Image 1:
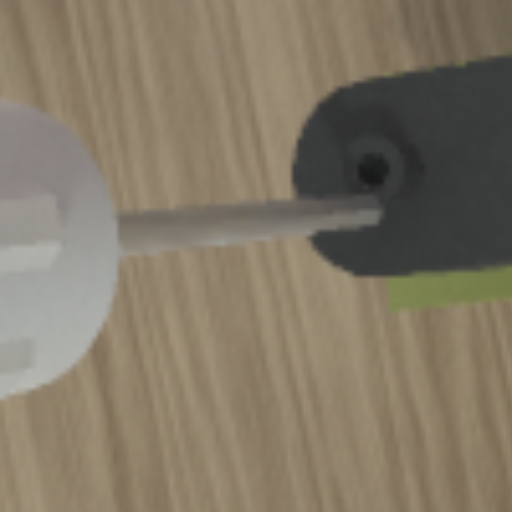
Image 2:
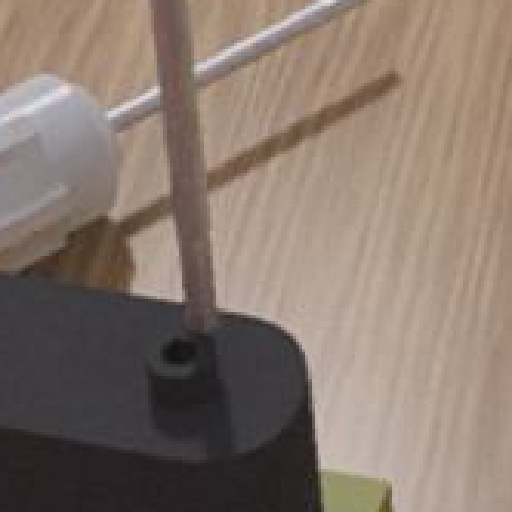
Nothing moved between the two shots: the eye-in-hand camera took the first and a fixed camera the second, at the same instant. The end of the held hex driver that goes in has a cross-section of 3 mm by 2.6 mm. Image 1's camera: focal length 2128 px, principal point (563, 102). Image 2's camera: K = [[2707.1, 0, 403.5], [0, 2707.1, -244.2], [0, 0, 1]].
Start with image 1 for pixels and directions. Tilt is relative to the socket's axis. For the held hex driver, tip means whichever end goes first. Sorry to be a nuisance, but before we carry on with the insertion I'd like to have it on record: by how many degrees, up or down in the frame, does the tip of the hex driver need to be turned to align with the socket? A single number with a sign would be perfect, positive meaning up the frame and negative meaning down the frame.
-2.4°
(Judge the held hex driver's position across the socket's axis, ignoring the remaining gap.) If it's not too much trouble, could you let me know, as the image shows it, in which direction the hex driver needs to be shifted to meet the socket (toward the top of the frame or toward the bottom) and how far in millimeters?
Toward the top of the frame, 3.5 mm
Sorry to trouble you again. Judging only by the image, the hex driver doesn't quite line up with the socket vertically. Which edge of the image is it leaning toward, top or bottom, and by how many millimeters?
Bottom, 3.5 mm
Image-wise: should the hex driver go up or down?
Up
